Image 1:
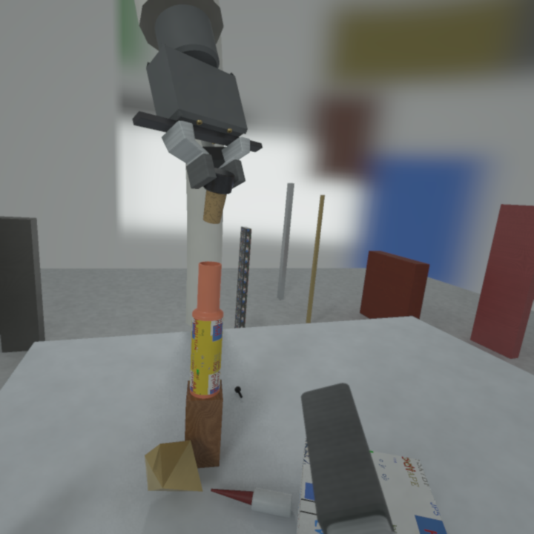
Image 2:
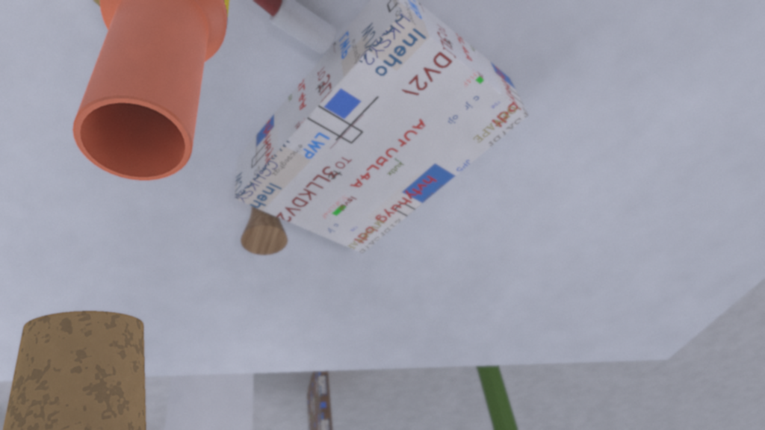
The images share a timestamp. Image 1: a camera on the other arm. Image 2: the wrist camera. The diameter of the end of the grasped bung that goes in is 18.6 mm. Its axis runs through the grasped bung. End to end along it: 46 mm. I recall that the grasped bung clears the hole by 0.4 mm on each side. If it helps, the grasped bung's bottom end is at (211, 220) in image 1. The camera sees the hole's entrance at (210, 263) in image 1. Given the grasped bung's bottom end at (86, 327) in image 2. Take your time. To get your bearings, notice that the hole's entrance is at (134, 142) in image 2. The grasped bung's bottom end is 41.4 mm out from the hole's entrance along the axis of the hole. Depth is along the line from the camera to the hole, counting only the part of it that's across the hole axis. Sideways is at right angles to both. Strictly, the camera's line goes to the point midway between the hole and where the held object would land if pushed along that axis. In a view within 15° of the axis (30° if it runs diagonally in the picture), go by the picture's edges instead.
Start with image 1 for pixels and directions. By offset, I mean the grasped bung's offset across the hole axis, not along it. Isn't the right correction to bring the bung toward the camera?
No
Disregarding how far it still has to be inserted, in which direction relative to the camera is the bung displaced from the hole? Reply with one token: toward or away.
toward
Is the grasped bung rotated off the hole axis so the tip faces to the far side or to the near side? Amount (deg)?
14° to the far side
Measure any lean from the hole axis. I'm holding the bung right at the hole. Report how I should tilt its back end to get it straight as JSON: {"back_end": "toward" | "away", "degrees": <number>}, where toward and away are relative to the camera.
{"back_end": "away", "degrees": 14}
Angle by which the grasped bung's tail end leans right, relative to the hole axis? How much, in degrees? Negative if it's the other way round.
+7
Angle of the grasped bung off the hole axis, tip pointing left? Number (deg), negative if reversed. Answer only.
+7
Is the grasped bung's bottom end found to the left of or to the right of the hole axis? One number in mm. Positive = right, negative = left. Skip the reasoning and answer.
-0.4
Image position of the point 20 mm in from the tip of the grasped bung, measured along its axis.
(215, 200)
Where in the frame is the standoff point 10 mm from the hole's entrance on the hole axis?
(210, 253)
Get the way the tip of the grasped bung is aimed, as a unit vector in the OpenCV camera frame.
[-0.24, 0.88, 0.42]
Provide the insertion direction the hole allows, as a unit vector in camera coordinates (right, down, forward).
[-0.08, 0.97, 0.21]
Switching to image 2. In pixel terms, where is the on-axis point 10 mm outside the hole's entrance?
(125, 176)
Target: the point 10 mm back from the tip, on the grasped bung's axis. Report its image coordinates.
(80, 394)
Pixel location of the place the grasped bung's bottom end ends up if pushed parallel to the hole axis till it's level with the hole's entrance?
(131, 148)
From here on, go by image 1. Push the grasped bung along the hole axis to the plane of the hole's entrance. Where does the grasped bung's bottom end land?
(209, 263)
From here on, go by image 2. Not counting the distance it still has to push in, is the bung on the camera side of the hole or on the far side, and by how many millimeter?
On the far side, 2.0 mm.
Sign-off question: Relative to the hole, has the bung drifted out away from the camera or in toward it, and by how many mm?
Out away from the camera, 2.0 mm
